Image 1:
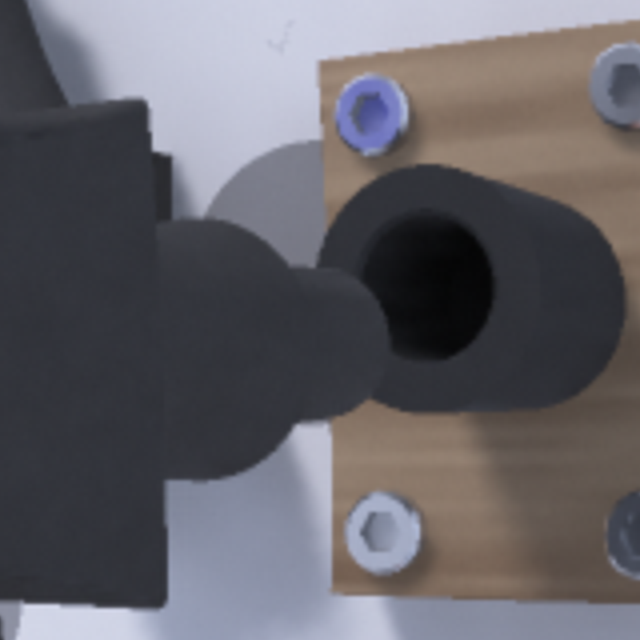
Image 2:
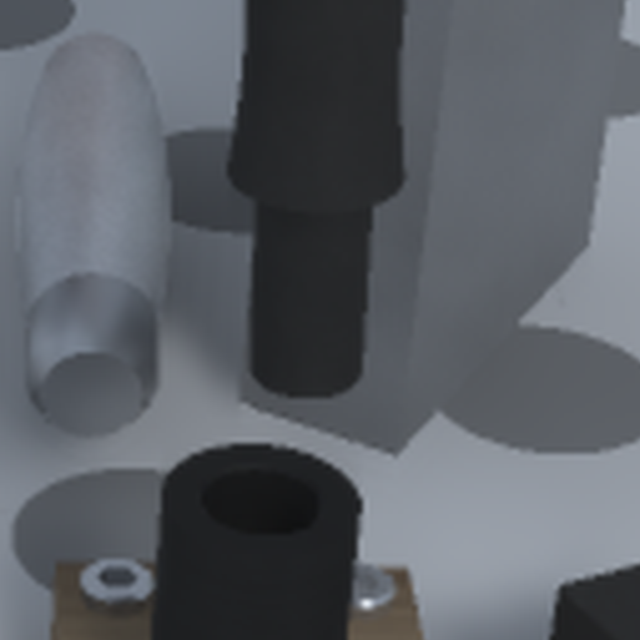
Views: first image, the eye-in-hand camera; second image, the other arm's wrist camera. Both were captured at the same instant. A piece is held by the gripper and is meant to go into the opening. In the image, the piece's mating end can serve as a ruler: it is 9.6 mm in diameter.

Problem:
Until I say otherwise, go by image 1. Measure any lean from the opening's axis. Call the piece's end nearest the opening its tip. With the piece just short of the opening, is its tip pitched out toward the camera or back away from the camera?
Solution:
Back away from the camera
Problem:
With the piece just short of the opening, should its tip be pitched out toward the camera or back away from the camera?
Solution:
Out toward the camera
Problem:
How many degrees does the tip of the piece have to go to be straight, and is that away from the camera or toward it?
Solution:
2.4°, toward the camera
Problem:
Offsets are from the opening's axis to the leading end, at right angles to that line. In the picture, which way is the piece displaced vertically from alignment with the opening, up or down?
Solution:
Down
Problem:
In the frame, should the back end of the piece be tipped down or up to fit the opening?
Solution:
up
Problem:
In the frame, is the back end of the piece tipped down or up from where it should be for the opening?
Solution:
down
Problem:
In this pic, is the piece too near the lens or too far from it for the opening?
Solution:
Too far
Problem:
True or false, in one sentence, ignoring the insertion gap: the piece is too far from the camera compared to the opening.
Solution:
True, it is too far from the camera.
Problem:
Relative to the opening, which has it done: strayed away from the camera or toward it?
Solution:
away
